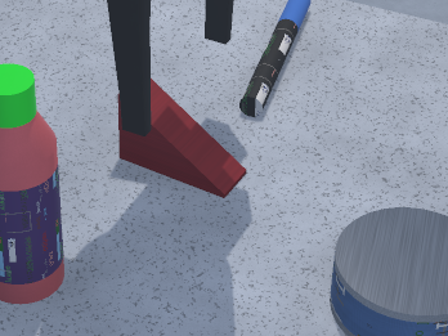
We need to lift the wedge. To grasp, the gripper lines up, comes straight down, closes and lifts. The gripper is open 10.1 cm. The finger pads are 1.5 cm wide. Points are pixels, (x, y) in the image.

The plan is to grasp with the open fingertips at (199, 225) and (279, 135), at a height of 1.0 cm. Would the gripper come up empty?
Yes
